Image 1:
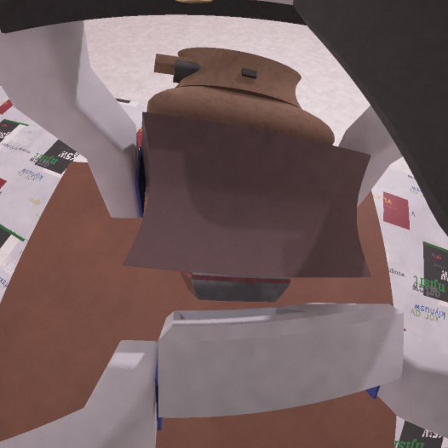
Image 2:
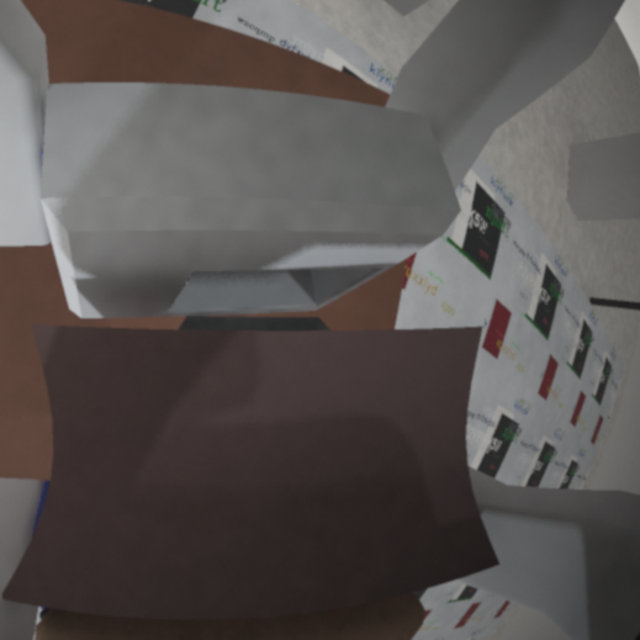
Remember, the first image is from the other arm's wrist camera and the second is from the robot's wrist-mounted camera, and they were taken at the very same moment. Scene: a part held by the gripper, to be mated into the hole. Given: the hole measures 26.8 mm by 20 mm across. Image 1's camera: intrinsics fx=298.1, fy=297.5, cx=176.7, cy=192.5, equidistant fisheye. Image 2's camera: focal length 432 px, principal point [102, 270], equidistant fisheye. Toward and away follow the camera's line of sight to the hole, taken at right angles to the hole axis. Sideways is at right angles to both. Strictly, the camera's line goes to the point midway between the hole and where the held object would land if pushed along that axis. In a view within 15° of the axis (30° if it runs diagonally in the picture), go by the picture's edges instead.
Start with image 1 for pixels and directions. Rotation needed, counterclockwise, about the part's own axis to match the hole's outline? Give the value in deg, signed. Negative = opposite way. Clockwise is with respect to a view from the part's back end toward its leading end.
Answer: -7
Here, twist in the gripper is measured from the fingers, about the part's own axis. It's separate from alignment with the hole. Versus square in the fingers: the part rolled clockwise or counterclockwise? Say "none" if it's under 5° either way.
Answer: counterclockwise
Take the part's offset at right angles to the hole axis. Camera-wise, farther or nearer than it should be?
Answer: Farther
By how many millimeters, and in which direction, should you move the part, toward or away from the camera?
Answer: 10.9 mm toward the camera
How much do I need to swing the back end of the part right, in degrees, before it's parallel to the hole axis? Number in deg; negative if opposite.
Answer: -7
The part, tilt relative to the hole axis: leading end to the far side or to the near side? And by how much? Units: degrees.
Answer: 7° to the far side
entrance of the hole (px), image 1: [236, 313]
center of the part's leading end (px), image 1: [229, 296]
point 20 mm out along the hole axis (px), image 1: [233, 233]
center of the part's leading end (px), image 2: [245, 333]
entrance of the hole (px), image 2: [268, 292]
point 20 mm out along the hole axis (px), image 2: [281, 430]
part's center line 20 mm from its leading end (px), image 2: [246, 453]
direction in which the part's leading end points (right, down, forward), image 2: [0.08, -0.89, 0.45]
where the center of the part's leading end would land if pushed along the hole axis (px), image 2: [243, 310]
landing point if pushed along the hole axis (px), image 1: [230, 310]
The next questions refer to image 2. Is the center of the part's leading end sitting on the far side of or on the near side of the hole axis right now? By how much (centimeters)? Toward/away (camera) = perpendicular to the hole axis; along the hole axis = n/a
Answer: 1.01 cm to the far side
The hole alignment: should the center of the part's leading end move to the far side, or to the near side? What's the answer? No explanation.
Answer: near side
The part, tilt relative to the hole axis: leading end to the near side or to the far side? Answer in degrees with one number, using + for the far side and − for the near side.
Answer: 10
